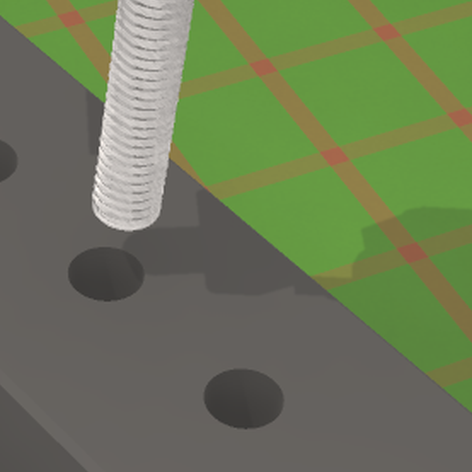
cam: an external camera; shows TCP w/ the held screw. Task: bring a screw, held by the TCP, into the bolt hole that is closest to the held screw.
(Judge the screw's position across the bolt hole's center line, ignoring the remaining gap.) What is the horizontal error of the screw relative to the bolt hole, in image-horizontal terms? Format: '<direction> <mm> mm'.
right 2 mm
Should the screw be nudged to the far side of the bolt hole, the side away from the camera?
No
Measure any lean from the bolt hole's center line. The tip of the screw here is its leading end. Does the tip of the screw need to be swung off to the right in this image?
Yes.
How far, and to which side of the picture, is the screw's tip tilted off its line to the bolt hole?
4° to the left
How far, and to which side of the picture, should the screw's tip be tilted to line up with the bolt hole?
4° to the right
